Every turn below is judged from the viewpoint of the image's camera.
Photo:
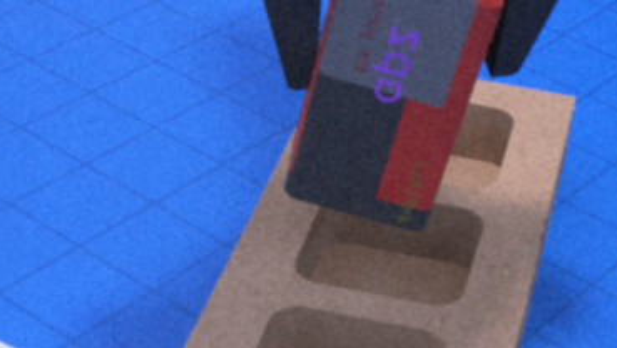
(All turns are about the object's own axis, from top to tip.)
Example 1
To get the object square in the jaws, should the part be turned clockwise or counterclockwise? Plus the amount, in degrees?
Counterclockwise, 16.6°
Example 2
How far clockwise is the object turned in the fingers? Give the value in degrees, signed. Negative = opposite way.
16.6
